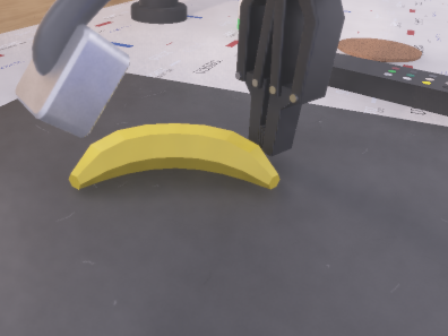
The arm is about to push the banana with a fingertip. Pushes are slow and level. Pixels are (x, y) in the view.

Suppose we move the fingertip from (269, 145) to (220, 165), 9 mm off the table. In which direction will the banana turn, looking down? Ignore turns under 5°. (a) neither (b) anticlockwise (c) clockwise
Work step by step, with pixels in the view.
In the view, it goes mostly left.
The center of mass is at (175, 152).
The push's line passes below the center of mass.
Pushing left, below the center of mass, turns it clockwise.
Answer: c
